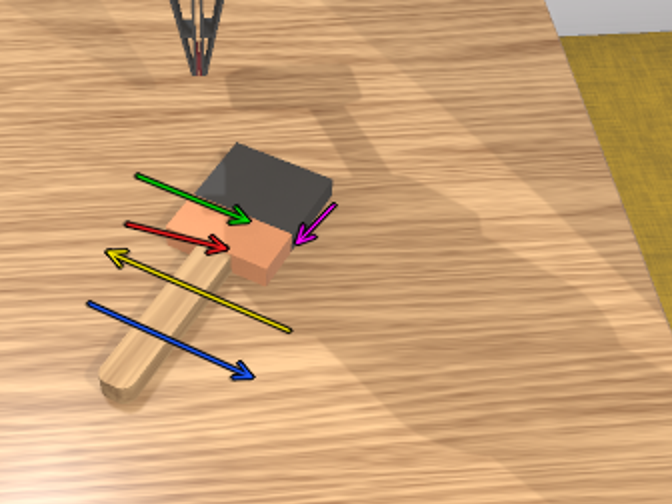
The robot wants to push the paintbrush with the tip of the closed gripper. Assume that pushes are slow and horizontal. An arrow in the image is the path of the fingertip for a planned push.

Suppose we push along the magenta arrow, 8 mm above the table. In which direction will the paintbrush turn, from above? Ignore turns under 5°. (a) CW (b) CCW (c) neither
c
